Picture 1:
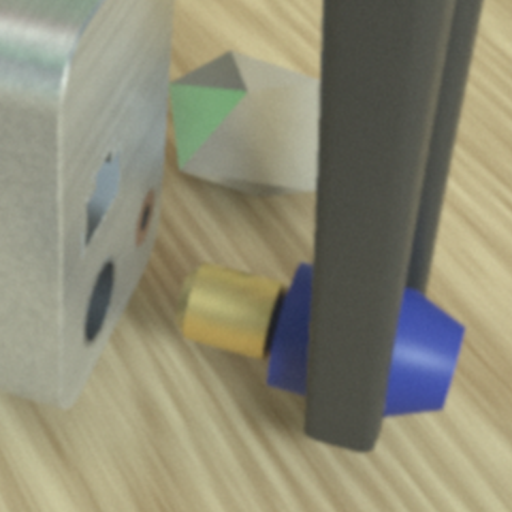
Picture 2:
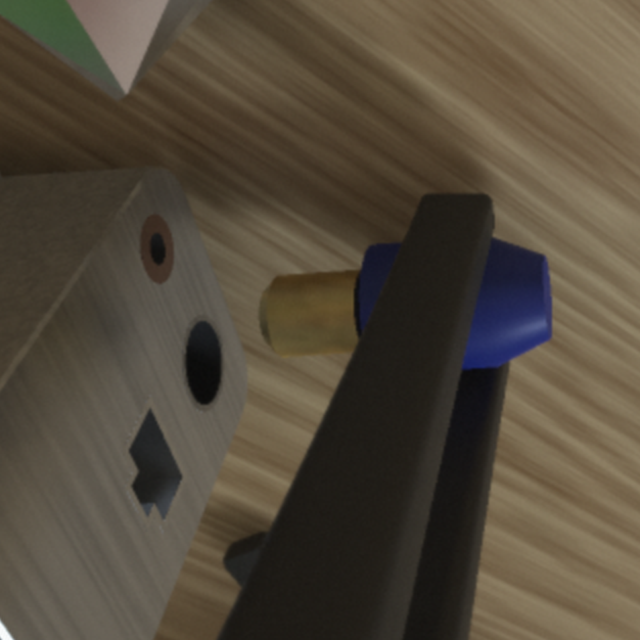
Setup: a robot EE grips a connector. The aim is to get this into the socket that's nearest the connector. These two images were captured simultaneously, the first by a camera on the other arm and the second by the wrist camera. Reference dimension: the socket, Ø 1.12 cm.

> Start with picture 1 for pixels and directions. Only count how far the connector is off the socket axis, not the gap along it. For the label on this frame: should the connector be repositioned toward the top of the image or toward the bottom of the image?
Bottom
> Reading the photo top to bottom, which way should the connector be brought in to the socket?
Toward the bottom
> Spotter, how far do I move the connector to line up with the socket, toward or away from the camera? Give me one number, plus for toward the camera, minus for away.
+5 mm
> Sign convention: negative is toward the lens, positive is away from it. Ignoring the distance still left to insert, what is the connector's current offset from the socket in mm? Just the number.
5
